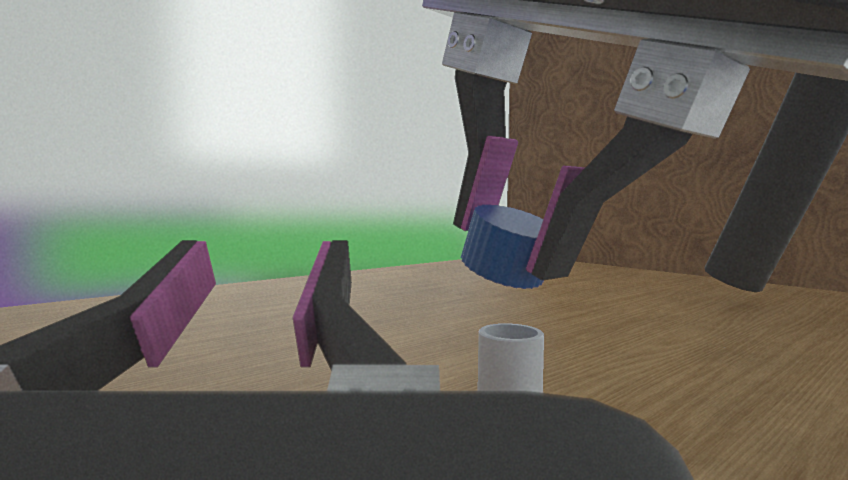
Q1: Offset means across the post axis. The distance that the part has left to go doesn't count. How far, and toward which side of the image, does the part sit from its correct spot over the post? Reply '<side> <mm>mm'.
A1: left 3mm
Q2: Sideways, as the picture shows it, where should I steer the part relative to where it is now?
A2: Further right
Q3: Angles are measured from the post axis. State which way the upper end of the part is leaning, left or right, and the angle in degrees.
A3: Right, 16 degrees
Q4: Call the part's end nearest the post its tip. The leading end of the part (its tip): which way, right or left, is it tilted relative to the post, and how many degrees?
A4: Left, 16°
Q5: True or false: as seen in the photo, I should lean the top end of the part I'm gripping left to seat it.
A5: True
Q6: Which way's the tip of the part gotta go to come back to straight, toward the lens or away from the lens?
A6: Toward
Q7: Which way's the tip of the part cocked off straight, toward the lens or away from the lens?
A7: Away
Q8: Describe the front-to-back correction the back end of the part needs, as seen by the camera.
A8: Leaning away from the camera
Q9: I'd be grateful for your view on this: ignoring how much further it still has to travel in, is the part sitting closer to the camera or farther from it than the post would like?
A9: closer
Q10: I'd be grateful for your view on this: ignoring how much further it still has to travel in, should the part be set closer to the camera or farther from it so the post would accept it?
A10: farther
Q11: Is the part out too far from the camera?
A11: No
